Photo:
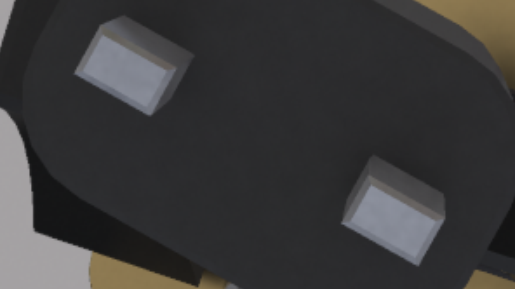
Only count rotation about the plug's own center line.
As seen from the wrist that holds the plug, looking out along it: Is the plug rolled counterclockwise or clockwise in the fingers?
counterclockwise
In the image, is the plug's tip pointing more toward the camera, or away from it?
toward
